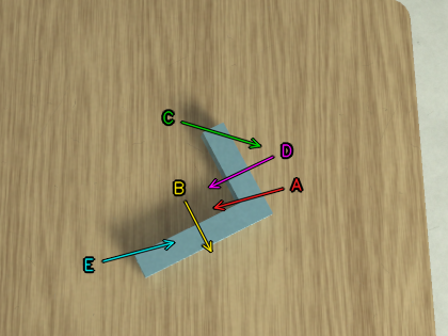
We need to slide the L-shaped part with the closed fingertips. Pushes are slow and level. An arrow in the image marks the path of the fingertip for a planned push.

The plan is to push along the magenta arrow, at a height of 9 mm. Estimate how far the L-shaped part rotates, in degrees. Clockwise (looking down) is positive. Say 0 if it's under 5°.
-9
